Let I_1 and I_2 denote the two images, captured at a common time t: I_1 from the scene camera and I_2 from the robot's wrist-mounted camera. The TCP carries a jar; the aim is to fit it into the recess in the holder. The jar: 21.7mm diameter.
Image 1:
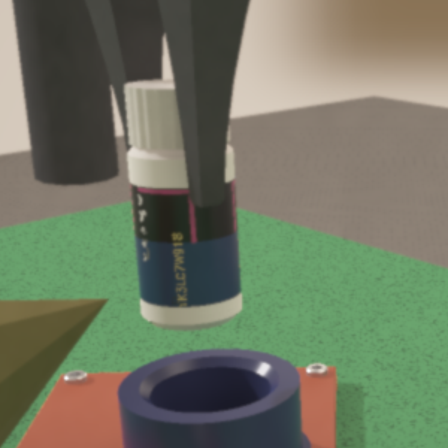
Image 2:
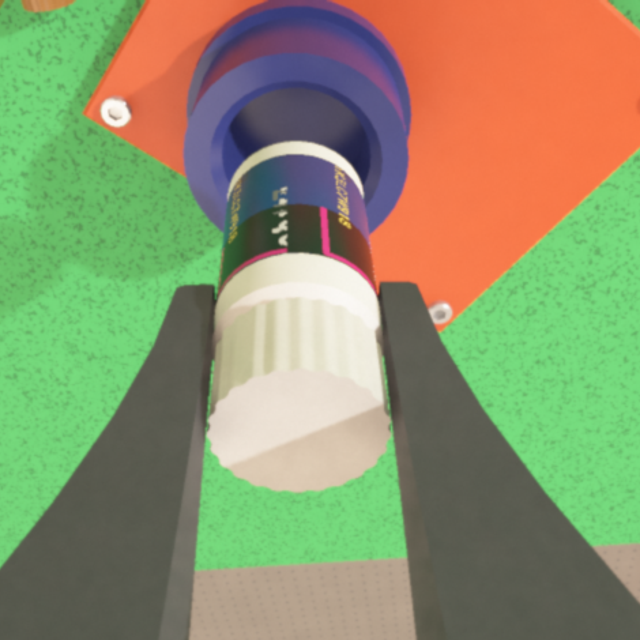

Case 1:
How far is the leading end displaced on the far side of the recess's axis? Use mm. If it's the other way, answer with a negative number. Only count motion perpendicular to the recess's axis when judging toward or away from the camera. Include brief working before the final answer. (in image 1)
Image 1: leading end at (193, 317), recess at (210, 382)
Image 2: leading end at (295, 196), recess at (296, 165)
Let g be the gap along the axis, d the offset away from image 1's camera, and s the offset to the right in image 1
s ≈ -2.7 mm
In image 1 it looks 14.7 mm out along the axis: 0.91 g + 0.41 d = 14.7
In image 2 it looks 0.3 mm across the axis (right is positive): 0.92 d - 0.39 s = 0.3
Solving: g = 16.5 mm, d = -0.8 mm
=> -0.8
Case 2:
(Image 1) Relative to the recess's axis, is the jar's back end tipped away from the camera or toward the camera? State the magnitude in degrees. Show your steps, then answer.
Leading end at (193, 317)
30 mm back along its center line: (183, 184)
If it were straight, that would be at (182, 185)
The difference has a component of 1.6 px away from the camera
At about 1.1 px/mm, that's 1.6 / 1.1 = 1.5 mm
Its back end leans asin(1.5 / 30) = 3° that way, so its leading end points toward the camera
=> away, 3°
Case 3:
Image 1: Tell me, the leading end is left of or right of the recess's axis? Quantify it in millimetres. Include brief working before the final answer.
Leading end at (193, 317), recess at (210, 382)
Gap along the axis ≈ 16.5 mm
Pushed straight in, it lands at (198, 385)
Its miss has a component of 12.2 px left
Scale that way ≈ 4.51 px/mm
Offset = 12.2 / 4.51 = 2.7 mm
=> left, 2.7 mm
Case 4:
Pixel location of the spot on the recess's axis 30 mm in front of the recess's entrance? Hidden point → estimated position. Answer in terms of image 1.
(201, 257)
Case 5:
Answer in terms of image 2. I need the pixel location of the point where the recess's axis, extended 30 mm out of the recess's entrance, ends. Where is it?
(289, 258)
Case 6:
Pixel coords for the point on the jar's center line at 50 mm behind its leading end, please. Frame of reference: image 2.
(299, 428)
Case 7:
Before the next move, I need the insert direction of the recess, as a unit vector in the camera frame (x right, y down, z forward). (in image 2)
[0.01, -0.63, 0.78]
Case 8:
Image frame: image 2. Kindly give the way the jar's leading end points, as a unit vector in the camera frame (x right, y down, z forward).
[-0.03, -0.65, 0.76]
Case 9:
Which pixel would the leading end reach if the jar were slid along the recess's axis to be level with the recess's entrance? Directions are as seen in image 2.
(298, 150)
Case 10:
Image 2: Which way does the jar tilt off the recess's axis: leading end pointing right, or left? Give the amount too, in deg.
left, 2°
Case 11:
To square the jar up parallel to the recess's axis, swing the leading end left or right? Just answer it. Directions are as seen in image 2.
right
